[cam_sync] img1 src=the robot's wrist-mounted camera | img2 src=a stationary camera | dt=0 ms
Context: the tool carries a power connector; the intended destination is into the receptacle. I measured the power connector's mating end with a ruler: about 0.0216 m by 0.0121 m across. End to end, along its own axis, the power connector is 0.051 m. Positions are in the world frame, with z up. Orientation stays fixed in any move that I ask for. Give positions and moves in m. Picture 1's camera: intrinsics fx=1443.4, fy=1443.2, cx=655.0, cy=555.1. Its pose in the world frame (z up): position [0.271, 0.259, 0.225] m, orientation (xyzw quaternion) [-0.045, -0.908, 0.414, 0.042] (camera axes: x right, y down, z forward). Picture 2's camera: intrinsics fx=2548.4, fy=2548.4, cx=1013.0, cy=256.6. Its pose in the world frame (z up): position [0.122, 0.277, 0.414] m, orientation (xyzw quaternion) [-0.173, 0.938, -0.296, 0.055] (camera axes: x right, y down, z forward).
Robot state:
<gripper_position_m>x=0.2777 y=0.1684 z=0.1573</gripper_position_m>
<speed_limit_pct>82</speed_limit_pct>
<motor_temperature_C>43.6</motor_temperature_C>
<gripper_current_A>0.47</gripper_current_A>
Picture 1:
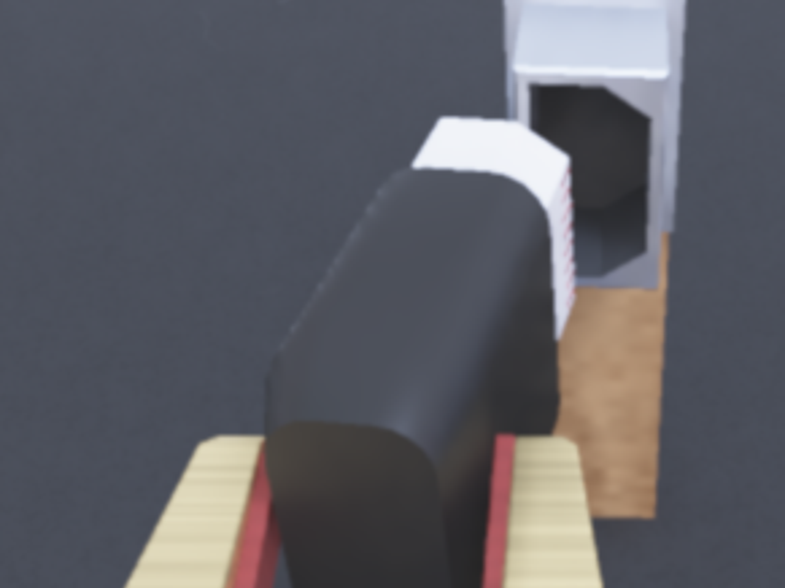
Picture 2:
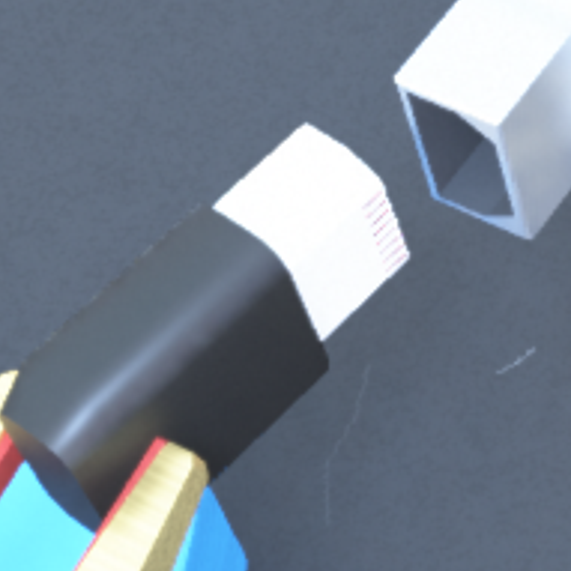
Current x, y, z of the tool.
x=0.2777 y=0.1684 z=0.1573

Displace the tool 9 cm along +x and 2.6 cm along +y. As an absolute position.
x=0.3677 y=0.1944 z=0.1573

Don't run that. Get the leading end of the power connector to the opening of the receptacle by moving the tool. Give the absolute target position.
x=0.2691 y=0.1581 z=0.1561
